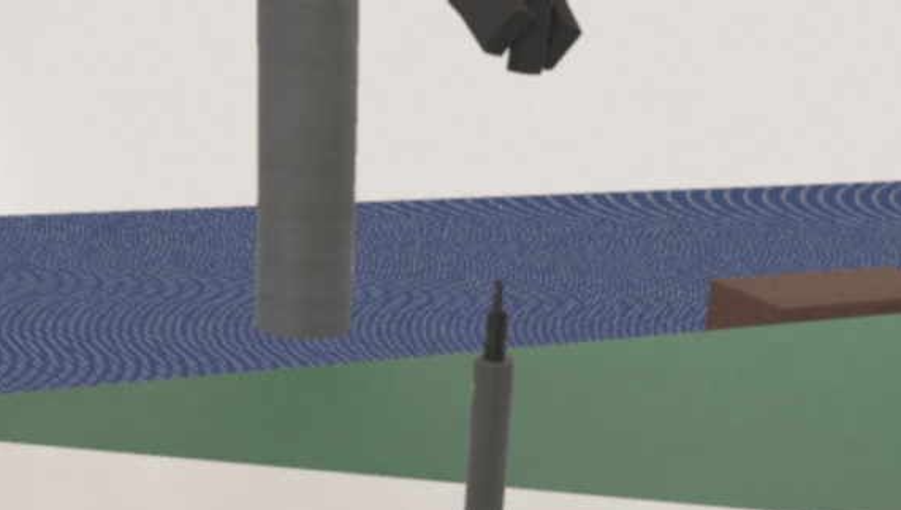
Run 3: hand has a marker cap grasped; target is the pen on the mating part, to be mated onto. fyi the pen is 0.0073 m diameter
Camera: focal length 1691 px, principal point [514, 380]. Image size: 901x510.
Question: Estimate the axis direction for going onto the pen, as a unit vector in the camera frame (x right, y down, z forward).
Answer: [-0.07, 0.95, 0.29]
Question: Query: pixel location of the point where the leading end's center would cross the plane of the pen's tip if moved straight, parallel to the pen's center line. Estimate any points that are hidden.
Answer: [509, 280]
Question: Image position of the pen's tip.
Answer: [499, 280]
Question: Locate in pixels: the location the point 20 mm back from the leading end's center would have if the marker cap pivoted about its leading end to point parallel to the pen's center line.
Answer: [528, 6]
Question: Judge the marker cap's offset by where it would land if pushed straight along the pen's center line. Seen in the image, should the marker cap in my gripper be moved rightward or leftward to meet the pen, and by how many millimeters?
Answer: Leftward, 3 mm
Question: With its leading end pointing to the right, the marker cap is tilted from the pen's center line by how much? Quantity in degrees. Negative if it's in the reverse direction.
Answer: -4
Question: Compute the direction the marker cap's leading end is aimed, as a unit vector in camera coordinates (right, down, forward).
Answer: [-0.14, 0.95, 0.27]
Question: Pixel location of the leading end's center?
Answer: [523, 72]
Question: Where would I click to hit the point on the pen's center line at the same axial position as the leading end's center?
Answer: [513, 72]
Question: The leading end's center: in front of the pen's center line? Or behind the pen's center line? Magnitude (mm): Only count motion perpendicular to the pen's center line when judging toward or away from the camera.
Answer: behind, 1 mm
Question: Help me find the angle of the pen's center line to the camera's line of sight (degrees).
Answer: 76°
